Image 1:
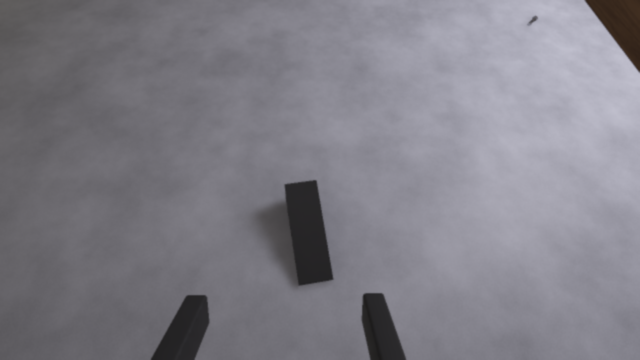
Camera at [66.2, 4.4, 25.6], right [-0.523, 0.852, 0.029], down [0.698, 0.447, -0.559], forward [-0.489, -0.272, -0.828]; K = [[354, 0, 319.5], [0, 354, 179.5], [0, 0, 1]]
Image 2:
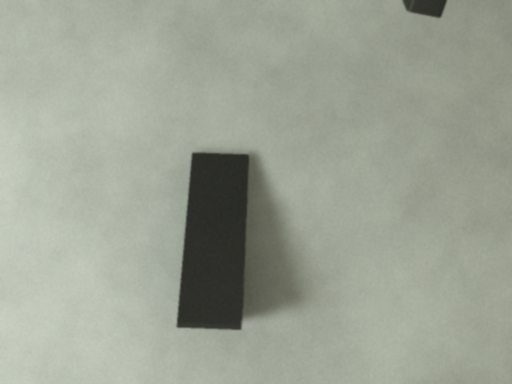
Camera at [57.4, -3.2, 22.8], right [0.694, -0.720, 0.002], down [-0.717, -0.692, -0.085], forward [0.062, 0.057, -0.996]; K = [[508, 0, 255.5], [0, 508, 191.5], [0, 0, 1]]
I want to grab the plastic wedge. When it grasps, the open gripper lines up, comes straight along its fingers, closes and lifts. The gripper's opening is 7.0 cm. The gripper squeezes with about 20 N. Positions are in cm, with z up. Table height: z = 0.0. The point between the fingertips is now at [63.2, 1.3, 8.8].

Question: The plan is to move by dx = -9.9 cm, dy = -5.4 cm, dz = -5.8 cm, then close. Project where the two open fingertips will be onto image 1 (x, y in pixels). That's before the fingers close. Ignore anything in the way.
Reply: [259, 177] and [350, 177]

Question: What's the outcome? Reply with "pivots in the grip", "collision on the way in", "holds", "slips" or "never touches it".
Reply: never touches it
